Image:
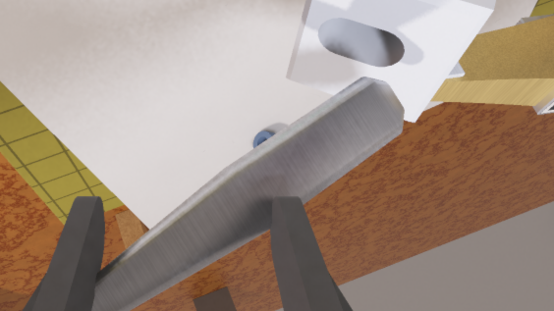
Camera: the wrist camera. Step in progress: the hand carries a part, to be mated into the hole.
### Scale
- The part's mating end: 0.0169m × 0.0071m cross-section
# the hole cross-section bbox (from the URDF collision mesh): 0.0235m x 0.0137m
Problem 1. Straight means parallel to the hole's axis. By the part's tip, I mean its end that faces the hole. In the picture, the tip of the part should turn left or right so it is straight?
left
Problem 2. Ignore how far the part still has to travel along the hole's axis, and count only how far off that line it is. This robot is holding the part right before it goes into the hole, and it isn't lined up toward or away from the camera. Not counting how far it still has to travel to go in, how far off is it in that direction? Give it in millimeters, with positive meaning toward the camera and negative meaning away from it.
+1.5 mm
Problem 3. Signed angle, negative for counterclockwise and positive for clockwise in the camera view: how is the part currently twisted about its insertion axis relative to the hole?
24.8°
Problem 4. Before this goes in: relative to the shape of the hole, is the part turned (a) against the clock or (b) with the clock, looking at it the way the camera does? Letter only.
b
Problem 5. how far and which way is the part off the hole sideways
11.9 mm right
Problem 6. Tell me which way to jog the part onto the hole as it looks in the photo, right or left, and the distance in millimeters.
Left, 11.9 millimeters
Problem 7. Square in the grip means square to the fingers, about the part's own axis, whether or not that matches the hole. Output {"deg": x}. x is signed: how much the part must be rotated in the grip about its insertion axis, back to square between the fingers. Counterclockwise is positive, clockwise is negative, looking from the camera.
{"deg": 23.6}
